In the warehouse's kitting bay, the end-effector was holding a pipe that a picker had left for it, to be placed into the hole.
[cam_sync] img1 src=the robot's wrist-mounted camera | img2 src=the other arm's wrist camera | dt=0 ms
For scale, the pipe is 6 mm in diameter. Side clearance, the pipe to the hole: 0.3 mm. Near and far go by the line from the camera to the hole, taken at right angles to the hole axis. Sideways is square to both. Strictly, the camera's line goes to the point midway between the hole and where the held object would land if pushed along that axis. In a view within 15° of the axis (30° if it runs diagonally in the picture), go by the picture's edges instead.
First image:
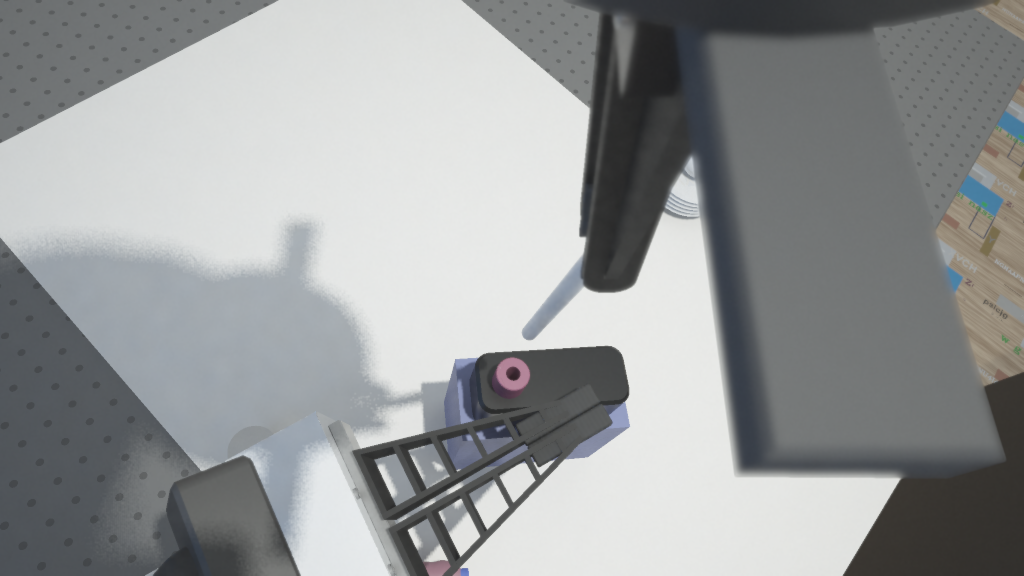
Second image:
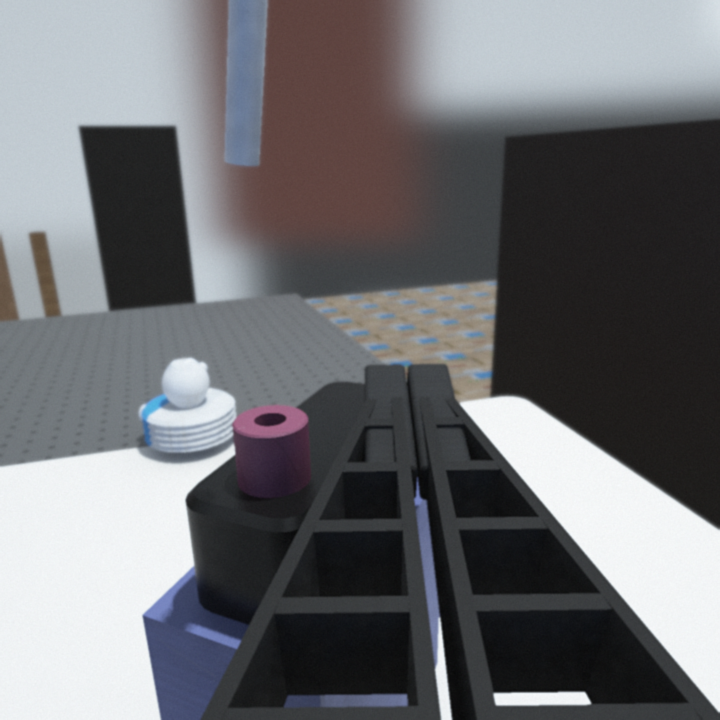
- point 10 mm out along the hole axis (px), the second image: [266, 374]
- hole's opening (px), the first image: [513, 373]
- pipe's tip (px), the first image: [529, 332]
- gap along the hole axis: 50.4 mm
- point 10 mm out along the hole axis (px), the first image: [517, 366]
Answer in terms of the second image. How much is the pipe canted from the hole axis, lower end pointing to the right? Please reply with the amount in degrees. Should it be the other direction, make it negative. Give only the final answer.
-7
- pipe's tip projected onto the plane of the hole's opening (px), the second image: [263, 423]
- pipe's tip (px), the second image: [241, 163]
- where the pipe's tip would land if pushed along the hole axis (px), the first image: [508, 373]
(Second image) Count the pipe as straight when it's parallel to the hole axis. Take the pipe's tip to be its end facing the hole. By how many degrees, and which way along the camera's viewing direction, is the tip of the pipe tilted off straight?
8° away from the camera
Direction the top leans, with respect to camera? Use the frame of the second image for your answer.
Toward the camera.
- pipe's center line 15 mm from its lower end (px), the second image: [245, 68]
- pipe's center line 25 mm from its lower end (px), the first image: [541, 319]
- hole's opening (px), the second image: [270, 419]
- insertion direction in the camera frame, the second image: [0.02, 0.95, 0.32]
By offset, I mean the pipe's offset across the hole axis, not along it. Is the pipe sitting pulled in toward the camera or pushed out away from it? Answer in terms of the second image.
Pulled in toward the camera, 1.6 mm.
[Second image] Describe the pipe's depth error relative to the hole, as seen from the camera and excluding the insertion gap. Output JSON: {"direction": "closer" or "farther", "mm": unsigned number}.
{"direction": "closer", "mm": 1.6}
